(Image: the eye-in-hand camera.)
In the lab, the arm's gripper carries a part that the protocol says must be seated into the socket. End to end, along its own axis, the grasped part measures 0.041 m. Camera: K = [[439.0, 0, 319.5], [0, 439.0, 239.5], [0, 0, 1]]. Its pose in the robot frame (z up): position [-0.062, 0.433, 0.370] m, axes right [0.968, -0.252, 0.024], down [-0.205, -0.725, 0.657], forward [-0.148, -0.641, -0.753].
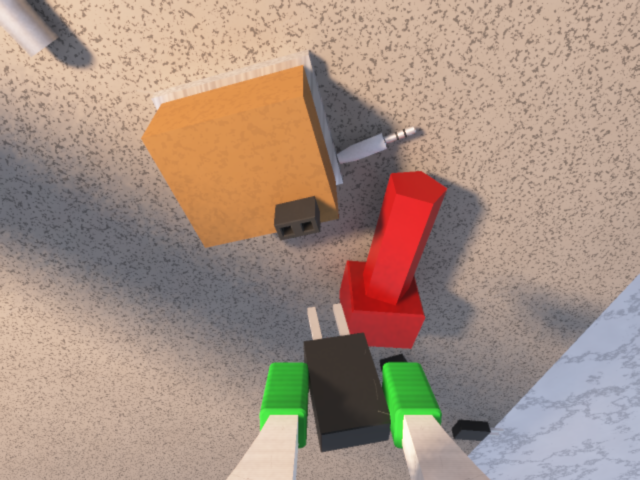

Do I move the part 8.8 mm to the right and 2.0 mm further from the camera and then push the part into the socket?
No. That move goes the wrong way. Swing the part's tail end 9 degrees to the left, pivoting on its leading end. Twist it 15 degrees anticlockwise, as seen from its tail end. Shift the part 8.8 mm to the left and 2.0 mm further from the camera. Then push it straight in.
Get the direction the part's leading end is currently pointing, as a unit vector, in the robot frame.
[-0.16, 0.01, -0.99]
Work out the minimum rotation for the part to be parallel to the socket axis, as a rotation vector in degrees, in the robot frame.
[-1, -9, 0]
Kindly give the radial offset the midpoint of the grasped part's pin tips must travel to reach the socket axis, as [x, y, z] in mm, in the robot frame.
[-9.1, 0.4, 0.0]
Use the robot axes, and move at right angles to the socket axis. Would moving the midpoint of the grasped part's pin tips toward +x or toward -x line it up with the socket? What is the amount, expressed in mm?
9.1 mm -x
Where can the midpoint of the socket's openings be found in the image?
(297, 229)
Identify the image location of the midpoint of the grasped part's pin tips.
(324, 308)
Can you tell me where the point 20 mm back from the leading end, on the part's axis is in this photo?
(337, 362)
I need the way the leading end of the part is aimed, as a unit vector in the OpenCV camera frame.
[-0.18, -0.62, 0.76]
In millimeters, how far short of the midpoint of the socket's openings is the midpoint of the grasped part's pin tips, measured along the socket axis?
40.5 mm
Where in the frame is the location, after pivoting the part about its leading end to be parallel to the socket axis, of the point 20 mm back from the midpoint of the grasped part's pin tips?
(326, 365)
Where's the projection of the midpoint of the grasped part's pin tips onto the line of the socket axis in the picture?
(295, 312)
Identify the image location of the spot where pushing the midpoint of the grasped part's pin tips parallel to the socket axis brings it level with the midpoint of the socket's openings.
(320, 224)
